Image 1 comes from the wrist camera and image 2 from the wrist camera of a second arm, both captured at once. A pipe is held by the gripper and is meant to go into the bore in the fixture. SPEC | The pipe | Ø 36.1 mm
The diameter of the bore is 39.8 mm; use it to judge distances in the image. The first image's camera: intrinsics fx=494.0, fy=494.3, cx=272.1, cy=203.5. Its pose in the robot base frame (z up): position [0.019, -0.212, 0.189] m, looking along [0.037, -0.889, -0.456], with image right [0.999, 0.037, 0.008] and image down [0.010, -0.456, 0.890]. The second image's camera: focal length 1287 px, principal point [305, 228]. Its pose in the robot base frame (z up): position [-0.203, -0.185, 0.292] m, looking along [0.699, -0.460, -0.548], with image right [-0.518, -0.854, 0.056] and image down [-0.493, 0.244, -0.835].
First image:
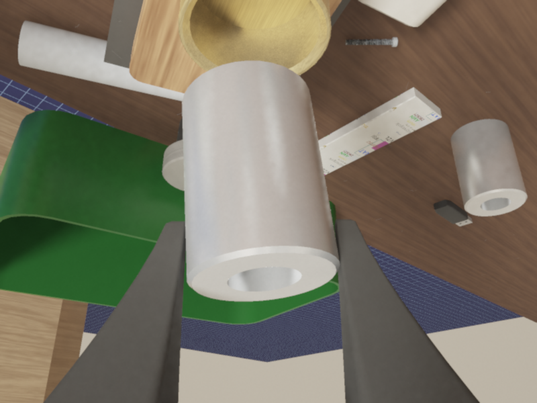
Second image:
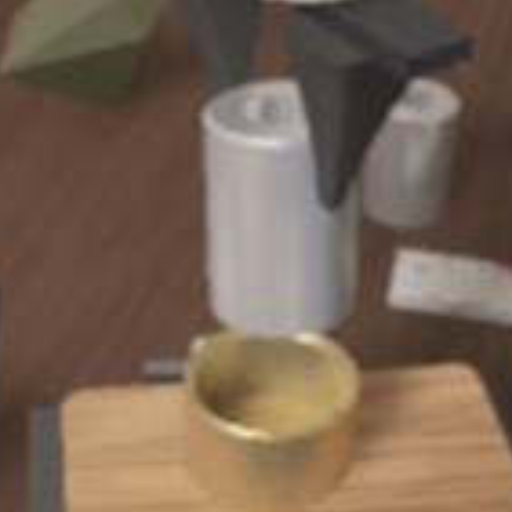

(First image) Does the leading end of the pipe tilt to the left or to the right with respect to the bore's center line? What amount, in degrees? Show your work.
Leading end at [246, 106]
50 mm back along its center line: [264, 275]
If it were straight, that would be at [243, 276]
The difference has a component of 20.5 px to the right
At about 4.24 px/mm, that's 20.5 / 4.24 = 4.8 mm
Its rear end leans asin(4.8 / 50) = 6° that way, so its leading end points to the left
Final answer: 6° left
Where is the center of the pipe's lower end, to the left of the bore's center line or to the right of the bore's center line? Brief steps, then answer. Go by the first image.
Leading end at [246, 106], bore at [255, 35]
Gap along the axis ≈ 26.4 mm
Pushed straight in, it lands at [248, 37]
Its miss has a component of 6.7 px to the left
Scale that way ≈ 3.28 px/mm
Offset = 6.7 / 3.28 = 2.0 mm
Final answer: Left
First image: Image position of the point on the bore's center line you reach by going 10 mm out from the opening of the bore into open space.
[254, 60]
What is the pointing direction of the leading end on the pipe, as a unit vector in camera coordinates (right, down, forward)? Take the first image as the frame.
[-0.10, -0.89, 0.45]
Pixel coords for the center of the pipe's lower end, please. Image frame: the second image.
[282, 298]
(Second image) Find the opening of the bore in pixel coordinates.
[271, 375]
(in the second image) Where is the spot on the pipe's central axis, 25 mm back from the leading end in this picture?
[282, 209]
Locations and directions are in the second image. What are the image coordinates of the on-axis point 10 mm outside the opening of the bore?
[273, 346]
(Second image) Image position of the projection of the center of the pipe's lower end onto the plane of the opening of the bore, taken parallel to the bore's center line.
[277, 379]
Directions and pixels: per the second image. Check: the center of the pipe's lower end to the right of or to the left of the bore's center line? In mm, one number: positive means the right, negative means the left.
1.7
